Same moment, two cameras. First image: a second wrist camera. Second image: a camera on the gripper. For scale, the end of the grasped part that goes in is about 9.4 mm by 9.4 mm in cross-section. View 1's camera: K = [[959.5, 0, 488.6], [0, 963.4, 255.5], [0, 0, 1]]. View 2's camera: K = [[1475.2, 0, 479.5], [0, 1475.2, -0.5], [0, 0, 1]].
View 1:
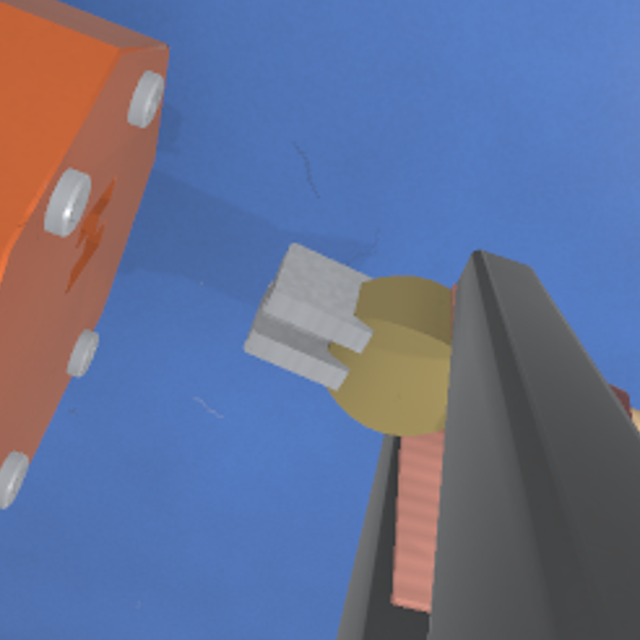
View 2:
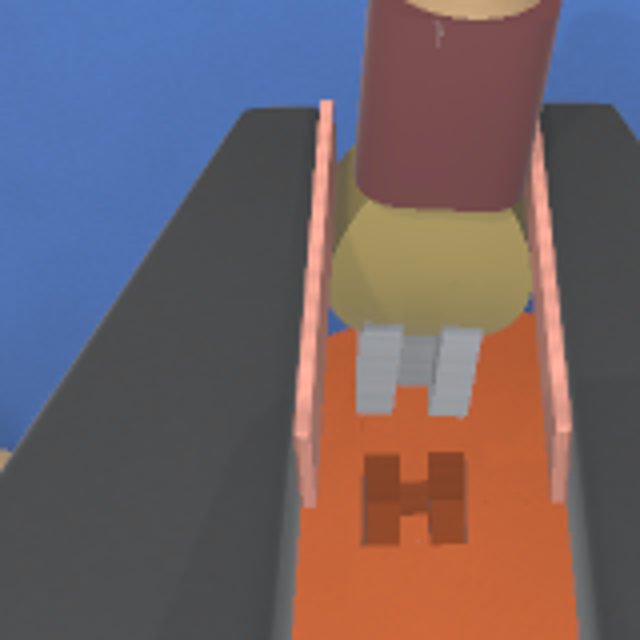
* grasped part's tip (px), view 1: [267, 295]
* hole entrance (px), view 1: [91, 234]
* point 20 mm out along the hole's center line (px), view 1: [271, 297]
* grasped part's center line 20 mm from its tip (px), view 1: [427, 365]
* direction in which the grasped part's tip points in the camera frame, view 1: [-0.87, -0.42, -0.25]
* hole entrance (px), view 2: [414, 497]
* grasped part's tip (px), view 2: [410, 370]
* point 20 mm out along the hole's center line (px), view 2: [410, 368]
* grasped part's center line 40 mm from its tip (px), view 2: [460, 18]
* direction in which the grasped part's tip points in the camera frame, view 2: [-0.11, 0.77, 0.63]
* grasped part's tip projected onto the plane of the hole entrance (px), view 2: [414, 497]
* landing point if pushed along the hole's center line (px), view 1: [91, 234]
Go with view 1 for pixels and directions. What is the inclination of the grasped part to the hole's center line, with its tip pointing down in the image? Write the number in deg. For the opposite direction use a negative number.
-4.7
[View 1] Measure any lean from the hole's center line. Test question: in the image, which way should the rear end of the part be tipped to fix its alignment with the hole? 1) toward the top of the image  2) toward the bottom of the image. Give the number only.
1
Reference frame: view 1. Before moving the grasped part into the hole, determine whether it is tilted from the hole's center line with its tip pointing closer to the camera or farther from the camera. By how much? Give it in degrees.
closer, 3.5°
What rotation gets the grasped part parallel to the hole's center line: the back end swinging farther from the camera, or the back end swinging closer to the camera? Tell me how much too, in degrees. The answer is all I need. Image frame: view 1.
closer, 3.5°
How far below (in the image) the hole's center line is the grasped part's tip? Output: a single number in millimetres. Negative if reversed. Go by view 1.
0
